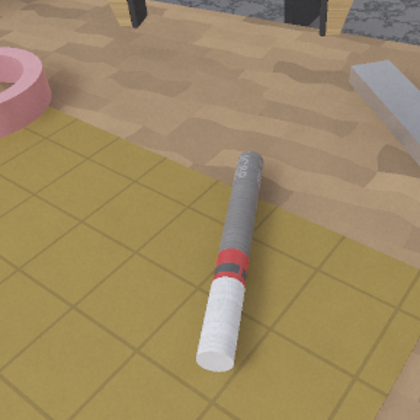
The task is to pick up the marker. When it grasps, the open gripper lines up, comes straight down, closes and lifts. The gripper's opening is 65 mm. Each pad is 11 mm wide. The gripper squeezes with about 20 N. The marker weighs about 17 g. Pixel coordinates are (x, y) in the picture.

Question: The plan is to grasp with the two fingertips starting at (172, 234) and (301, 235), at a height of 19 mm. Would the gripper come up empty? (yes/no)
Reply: yes
